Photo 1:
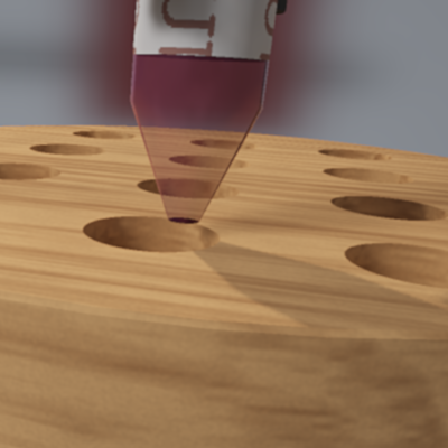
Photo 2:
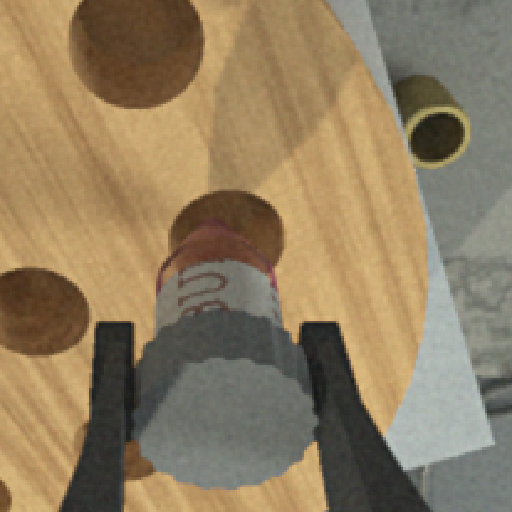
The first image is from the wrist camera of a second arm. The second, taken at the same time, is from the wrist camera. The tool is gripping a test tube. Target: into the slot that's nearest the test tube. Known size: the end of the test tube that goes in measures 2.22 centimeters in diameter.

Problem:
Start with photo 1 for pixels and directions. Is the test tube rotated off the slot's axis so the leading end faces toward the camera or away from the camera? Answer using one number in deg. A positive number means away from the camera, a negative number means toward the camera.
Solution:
-2
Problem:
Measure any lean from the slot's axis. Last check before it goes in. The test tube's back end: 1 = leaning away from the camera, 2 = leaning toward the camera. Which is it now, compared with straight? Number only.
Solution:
1
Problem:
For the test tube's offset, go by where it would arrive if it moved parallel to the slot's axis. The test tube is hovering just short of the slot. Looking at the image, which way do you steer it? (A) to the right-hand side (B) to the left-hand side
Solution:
B
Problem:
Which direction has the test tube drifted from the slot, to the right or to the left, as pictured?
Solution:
It has drifted to the right.
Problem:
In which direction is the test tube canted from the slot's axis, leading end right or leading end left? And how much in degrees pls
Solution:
0°
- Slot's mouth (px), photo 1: (150, 232)
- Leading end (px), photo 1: (183, 220)
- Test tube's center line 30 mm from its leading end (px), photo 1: (201, 41)
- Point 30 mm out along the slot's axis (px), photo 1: (164, 56)
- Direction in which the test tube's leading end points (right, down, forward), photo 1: [-0.05, 0.94, 0.33]
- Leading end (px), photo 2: (212, 229)
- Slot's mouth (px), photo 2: (226, 242)
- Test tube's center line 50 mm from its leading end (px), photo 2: (222, 401)
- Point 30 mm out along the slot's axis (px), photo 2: (239, 330)
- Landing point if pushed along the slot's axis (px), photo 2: (212, 223)
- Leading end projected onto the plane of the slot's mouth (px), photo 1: (182, 234)
